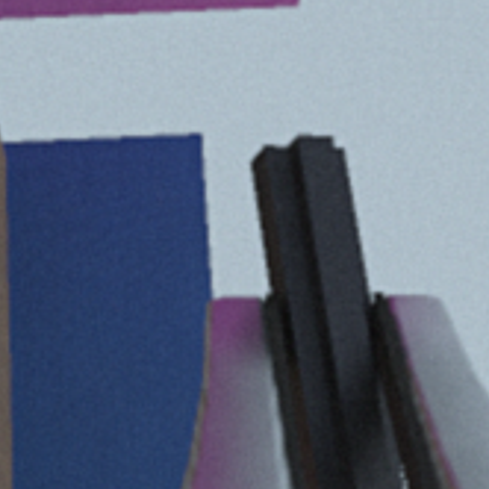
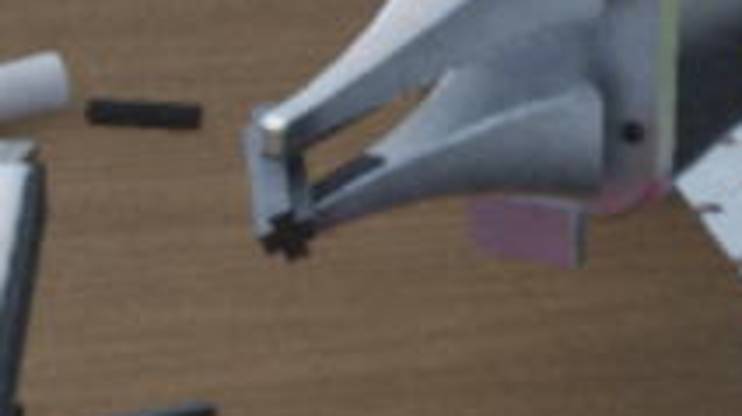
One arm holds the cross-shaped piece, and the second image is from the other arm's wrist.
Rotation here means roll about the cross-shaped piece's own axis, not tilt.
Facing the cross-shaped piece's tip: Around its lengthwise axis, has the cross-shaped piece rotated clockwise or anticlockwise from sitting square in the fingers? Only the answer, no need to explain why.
anticlockwise
